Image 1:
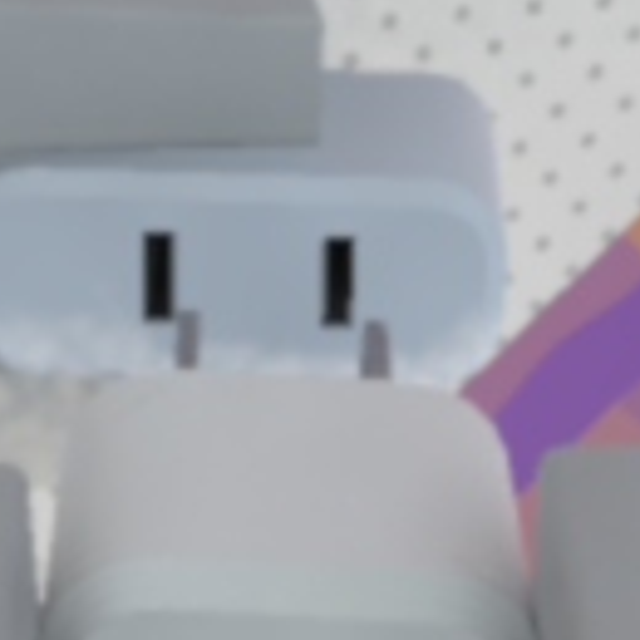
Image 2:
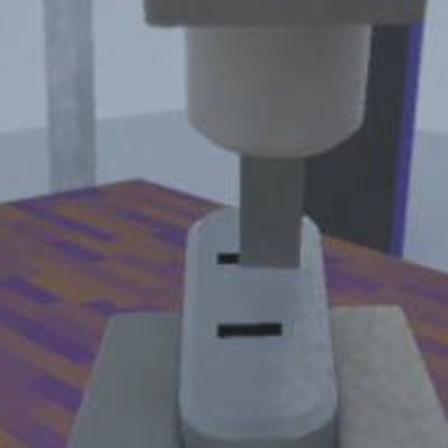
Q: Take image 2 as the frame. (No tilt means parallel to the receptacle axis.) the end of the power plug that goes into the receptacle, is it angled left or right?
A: left

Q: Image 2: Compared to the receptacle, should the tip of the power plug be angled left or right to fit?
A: Right.

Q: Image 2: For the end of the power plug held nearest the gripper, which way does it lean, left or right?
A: right

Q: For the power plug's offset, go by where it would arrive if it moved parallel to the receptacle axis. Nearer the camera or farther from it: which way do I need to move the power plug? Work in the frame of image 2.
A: Nearer the camera.

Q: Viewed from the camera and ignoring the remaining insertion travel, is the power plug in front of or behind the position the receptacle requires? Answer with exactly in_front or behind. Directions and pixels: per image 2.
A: behind

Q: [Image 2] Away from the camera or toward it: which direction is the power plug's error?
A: Away from the camera.

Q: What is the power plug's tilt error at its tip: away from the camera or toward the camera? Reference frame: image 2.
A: The tip is off by 3° toward the camera.

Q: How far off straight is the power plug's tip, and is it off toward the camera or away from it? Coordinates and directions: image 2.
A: 3°, toward the camera

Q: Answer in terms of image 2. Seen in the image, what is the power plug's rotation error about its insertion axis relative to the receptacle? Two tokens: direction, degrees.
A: clockwise 3

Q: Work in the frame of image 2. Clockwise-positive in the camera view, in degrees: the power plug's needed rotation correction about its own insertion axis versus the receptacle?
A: -3°

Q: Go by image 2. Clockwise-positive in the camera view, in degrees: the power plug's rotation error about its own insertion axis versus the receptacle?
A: 3°

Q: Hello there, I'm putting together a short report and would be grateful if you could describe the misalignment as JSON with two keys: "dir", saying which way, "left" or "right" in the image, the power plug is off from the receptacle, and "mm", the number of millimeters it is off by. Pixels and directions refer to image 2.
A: {"dir": "right", "mm": 2.6}

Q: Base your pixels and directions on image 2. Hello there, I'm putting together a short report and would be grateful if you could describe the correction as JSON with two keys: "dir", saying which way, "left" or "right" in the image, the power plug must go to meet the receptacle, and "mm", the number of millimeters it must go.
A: {"dir": "left", "mm": 2.6}
